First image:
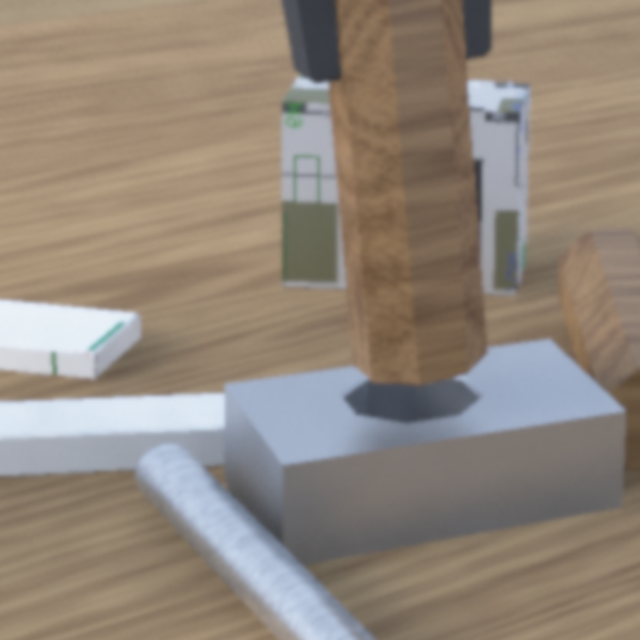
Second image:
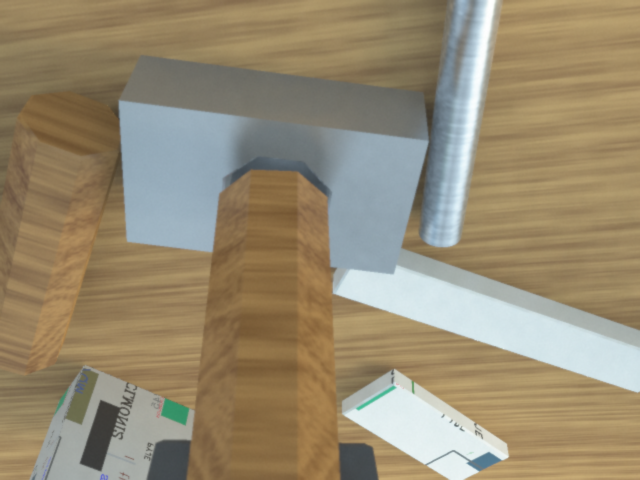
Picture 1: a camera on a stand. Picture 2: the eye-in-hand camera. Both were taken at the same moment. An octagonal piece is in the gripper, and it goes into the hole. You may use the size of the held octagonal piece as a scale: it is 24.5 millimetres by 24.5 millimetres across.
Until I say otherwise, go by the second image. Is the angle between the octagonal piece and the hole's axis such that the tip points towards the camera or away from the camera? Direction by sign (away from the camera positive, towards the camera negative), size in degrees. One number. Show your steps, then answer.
If it were straight, the octagonal piece would be seen about 39° from end-on
It's seen about 42° from end-on
Its rear end leans 42 - 39 = 3° away from the camera, so its tip points towards the camera
Final answer: -3

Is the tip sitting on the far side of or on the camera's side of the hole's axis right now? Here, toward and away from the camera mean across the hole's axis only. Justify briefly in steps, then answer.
The second image: tip at (273, 210), hole at (275, 202)
The first image: tip at (421, 362), hole at (411, 395)
Let g be the gap along the axis, d the offset away from the second image's camera, and s the offset to the right in the second image
s ≈ -0.4 mm
In the second image it looks 1.8 mm out along the axis: 0.62 g + 0.78 d = 1.8
In the first image it looks 6.5 mm out along the axis: 0.92 g + 0.37 d - 0.11 s = 6.5
Solving: g = 9.0 mm, d = -4.8 mm
Final answer: Camera's side
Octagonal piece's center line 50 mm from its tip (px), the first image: (401, 126)
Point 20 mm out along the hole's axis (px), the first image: (412, 304)
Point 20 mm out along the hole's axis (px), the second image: (267, 257)
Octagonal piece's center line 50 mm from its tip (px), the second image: (266, 390)
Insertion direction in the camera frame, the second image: [0.06, -0.65, 0.76]
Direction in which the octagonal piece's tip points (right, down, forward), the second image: [-0.01, -0.69, 0.72]
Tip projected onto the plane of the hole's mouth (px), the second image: (276, 186)
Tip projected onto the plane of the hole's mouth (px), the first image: (420, 404)

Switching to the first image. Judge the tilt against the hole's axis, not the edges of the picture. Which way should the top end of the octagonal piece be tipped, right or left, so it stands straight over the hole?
It should be tipped right.

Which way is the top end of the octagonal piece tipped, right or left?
It's tipped left.
